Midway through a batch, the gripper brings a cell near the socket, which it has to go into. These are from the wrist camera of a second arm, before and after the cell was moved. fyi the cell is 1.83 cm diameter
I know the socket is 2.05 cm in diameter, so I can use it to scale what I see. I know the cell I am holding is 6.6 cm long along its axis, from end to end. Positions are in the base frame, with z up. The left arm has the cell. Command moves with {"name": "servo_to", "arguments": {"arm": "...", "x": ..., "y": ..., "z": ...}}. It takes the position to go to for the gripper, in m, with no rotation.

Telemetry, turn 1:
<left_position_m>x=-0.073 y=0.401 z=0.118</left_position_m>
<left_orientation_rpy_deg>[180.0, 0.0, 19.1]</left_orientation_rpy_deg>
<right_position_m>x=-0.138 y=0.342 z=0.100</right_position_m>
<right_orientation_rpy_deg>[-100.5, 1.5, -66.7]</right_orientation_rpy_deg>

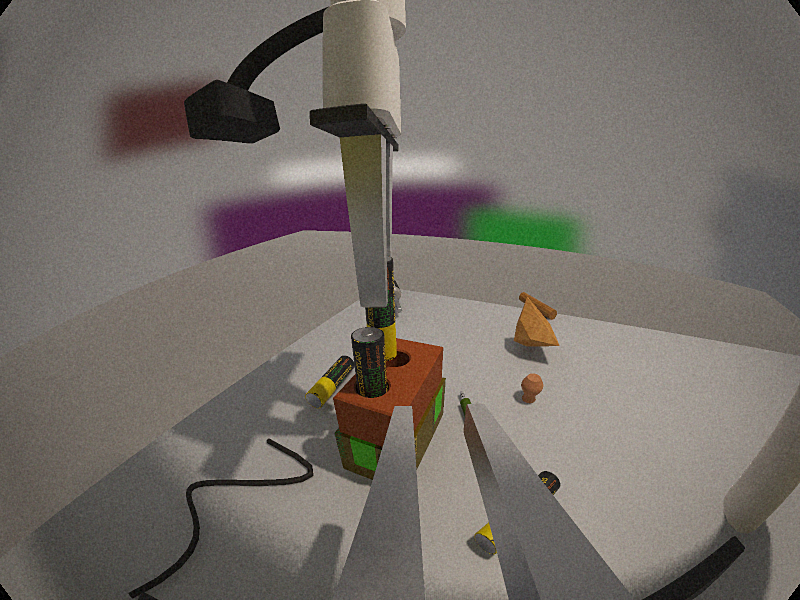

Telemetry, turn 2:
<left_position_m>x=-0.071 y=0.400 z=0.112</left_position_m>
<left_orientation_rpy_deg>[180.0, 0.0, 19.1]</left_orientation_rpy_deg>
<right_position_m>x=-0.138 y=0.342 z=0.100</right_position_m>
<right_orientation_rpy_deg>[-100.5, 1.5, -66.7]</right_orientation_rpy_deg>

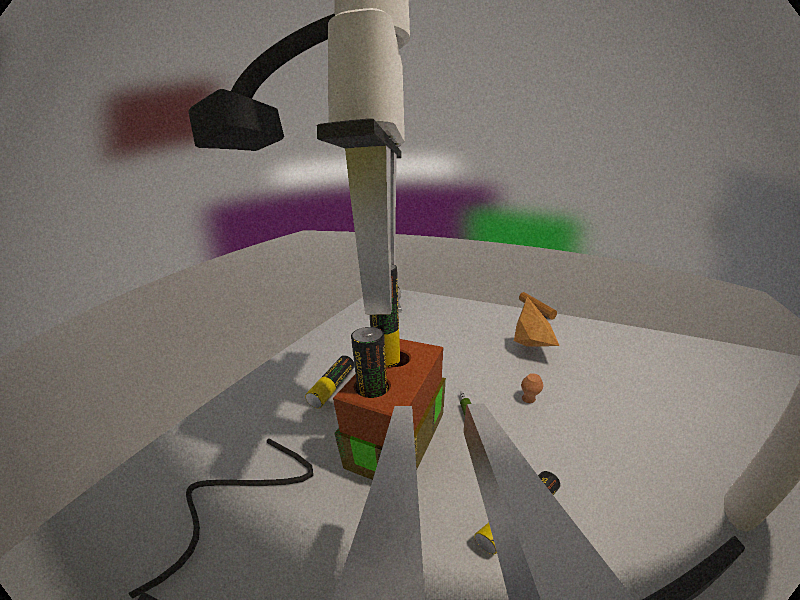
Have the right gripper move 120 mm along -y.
{"name": "servo_to", "arguments": {"arm": "right", "x": -0.138, "y": 0.222, "z": 0.100}}
